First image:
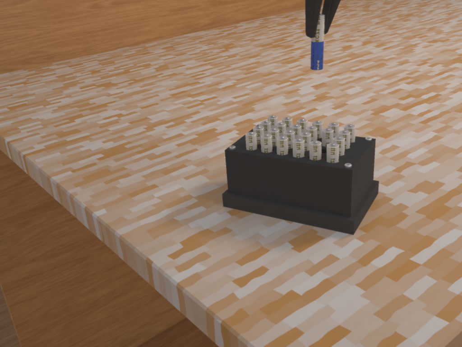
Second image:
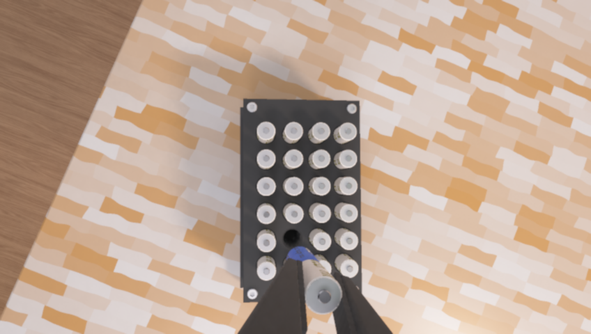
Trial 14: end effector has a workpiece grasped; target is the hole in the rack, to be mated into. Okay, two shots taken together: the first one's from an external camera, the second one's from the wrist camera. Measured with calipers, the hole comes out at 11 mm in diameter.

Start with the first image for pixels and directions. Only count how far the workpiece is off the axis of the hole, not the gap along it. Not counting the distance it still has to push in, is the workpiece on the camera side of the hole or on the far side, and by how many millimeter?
On the camera side, 3 mm.
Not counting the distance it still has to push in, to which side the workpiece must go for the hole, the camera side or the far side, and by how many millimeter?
To the far side, 3 mm.
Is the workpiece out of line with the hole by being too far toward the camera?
Yes
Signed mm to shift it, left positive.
-5 mm
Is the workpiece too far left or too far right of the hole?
left
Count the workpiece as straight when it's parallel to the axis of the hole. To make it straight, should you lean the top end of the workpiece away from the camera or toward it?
toward
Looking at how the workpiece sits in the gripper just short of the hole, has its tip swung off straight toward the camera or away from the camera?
Its tip has swung 2° toward the camera.
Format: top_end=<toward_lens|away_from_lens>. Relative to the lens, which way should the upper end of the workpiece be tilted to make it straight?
top_end=toward_lens
